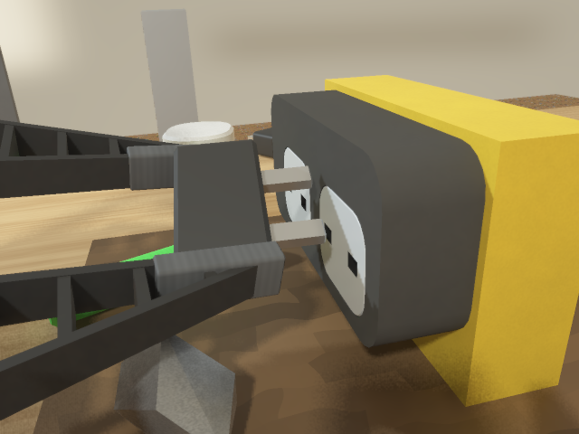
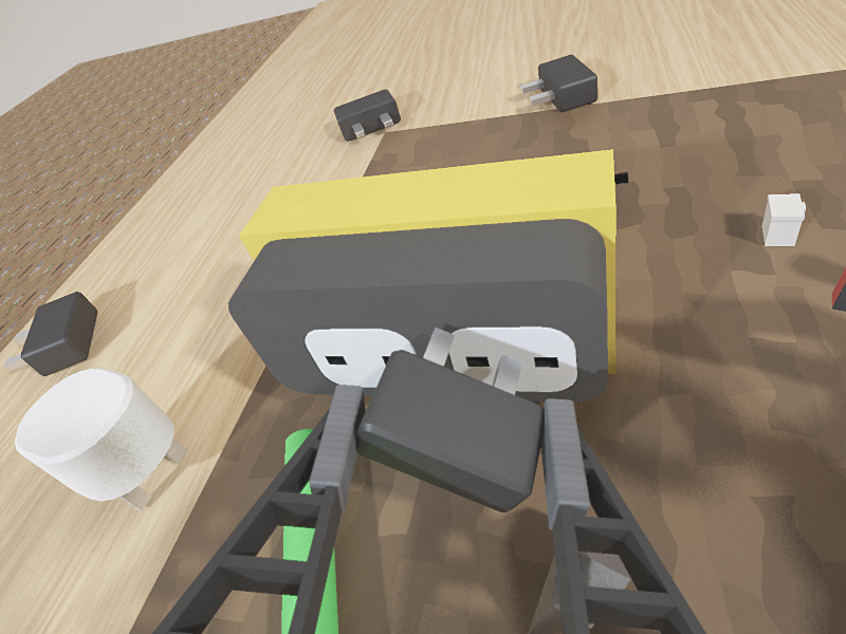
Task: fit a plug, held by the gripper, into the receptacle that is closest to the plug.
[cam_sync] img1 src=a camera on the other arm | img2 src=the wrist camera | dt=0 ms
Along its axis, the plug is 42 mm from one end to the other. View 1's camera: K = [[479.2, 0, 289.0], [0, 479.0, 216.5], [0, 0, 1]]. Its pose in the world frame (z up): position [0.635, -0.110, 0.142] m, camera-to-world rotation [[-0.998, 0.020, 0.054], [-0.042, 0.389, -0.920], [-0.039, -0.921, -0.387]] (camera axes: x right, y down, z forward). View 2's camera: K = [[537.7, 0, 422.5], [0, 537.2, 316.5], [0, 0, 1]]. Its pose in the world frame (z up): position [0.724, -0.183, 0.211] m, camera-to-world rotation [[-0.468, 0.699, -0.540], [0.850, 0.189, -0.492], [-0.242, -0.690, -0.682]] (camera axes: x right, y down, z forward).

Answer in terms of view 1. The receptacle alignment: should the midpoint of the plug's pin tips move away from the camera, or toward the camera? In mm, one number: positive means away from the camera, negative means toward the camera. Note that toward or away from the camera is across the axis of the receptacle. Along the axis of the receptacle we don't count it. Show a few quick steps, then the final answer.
View 1: leading end at [317, 202], receptacle at [339, 248]
View 2: leading end at [477, 347], receptacle at [511, 362]
Let g be the gap along the axis, d the offset away from view 1's camera, and s the offset downward in view 1
s ≈ -14.7 mm
In view 1 it looks 4.5 mm out along the axis: 0.95 g + 0.3 d + 0.02 s = 4.5
In view 2 it looks -10.7 mm across the axis (right is positive): -0.8 d + 0.6 s = -10.7
Solving: g = 4.3 mm, d = 2.4 mm
=> -2.4
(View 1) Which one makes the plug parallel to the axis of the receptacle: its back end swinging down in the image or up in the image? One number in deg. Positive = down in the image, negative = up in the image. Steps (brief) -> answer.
Leading end at [317, 202]
30 mm back along its center line: [219, 213]
If it were straight, that would be at [220, 215]
The difference has a component of 2.4 px up in the image
At about 3.34 px/mm, that's 2.4 / 3.34 = 0.7 mm
Its back end leans asin(0.7 / 30) = 1° that way, so its leading end points down in the image
=> 1
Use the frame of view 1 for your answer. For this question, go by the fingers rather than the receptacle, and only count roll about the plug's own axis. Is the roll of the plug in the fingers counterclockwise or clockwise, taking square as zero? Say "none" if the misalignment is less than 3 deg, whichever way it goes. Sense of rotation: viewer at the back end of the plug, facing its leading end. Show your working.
Across its leading end, its midline runs from [309, 170] to [326, 239]
Square in the fingers, that would run from [309, 178] to [326, 231]
So it's rolled about 14° clockwise
=> Clockwise
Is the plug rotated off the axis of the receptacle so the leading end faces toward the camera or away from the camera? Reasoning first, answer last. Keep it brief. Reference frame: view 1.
If it were straight, the plug would be seen about 74° from end-on
It's seen about 81° from end-on
Its back end leans 81 - 74 = 7° away from the camera, so its leading end points toward the camera
=> Toward
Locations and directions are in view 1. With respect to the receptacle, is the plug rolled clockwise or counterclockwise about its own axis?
Clockwise
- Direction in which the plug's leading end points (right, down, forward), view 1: [0.99, -0.11, 0.10]
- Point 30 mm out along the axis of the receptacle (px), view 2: [500, 444]
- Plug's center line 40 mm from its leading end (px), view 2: [439, 465]
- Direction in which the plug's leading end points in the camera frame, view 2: [0.30, -0.74, 0.60]
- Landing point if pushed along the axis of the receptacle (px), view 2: [479, 336]
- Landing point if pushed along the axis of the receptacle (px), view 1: [330, 200]
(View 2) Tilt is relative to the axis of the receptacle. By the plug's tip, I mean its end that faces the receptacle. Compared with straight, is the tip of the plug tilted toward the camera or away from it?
The tip is tilted 3° toward the camera.
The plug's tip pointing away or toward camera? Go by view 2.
toward
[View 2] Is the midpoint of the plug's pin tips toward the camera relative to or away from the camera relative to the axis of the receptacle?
Toward
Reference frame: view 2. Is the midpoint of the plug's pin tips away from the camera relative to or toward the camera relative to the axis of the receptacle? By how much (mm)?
Toward, 9.9 mm
